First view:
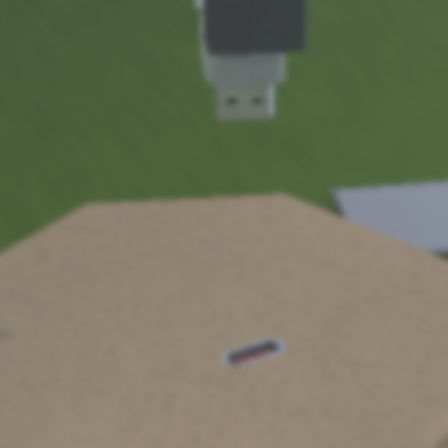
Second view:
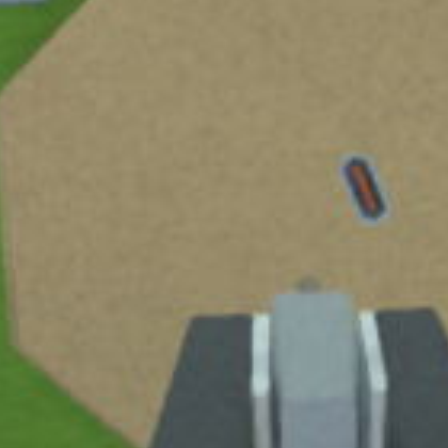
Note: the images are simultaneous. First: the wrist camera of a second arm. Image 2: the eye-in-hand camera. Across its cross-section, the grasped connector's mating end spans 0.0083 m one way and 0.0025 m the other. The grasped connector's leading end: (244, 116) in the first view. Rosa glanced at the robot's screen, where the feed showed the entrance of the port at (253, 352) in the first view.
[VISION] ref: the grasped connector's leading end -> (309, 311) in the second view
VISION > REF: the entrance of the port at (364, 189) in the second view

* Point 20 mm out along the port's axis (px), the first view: (252, 245)
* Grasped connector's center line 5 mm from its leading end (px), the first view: (243, 86)
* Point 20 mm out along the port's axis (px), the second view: (377, 246)
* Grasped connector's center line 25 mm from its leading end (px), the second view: (318, 438)
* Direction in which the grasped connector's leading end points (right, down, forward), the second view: [0.04, -0.23, 0.97]
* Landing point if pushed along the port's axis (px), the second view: (301, 190)
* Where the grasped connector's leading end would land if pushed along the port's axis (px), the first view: (246, 322)
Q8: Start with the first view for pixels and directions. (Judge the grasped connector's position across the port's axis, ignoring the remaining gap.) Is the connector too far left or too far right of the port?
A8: left
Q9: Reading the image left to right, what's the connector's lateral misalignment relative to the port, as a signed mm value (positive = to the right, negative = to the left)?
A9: -1 mm
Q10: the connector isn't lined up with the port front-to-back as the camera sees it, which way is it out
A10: back, away from the camera
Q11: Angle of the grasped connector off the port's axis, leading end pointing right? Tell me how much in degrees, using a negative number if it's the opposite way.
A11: 0
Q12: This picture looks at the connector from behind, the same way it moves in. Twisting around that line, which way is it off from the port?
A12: Clockwise.
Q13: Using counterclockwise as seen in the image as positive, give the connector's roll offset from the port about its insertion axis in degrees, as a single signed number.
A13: -21
